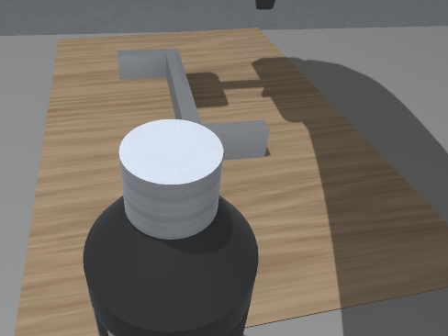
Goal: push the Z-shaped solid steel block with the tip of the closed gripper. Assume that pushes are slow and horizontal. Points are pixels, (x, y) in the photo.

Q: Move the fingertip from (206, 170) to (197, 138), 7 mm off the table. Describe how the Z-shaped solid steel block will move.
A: It slides along with almost no turn.
